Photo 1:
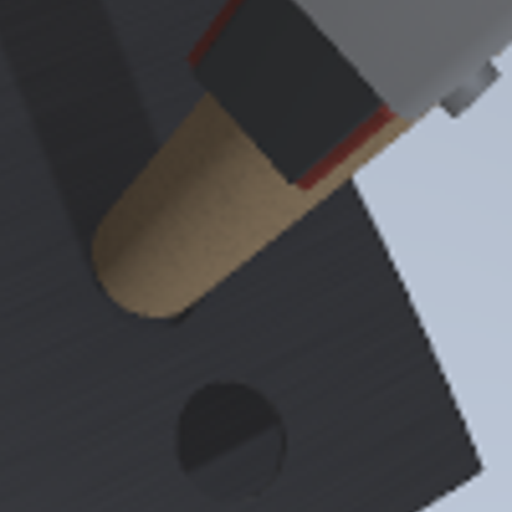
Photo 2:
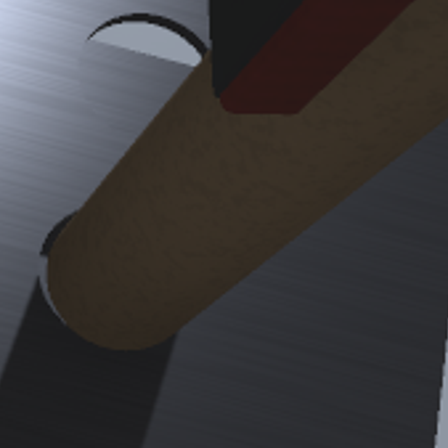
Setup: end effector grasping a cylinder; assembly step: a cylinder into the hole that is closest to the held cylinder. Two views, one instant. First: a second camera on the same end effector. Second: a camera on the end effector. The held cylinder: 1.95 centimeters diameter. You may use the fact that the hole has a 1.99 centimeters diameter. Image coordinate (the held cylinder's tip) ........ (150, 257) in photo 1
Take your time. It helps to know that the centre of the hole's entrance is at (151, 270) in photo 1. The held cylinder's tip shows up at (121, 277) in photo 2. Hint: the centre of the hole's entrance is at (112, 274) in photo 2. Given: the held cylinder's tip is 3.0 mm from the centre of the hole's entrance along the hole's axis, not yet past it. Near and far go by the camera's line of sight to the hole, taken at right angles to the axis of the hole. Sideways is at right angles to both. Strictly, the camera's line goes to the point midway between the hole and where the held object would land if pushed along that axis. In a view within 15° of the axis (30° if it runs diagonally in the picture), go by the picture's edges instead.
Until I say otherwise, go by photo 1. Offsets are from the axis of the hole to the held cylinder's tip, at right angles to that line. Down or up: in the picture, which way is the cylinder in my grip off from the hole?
up
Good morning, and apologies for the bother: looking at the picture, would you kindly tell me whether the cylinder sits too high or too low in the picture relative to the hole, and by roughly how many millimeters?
Too high, by 1.4 mm
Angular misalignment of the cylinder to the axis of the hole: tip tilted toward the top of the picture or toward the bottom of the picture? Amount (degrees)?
5° down
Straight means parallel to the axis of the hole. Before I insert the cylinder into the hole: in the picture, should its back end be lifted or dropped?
Dropped
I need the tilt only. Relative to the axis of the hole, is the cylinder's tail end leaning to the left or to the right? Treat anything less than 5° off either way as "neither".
neither
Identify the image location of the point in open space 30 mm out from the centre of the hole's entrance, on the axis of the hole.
(221, 225)
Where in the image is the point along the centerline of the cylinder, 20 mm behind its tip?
(194, 215)
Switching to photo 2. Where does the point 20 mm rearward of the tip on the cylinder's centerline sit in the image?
(180, 220)
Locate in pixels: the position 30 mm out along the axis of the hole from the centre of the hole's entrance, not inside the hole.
(214, 165)
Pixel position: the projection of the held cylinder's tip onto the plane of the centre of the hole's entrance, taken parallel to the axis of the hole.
(113, 286)
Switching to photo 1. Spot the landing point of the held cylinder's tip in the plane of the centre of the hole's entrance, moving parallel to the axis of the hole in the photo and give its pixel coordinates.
(144, 261)
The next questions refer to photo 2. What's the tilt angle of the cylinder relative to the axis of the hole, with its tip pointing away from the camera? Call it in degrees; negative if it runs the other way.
5
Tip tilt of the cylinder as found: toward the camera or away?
As found, the tip is tilted 5° away from the camera.
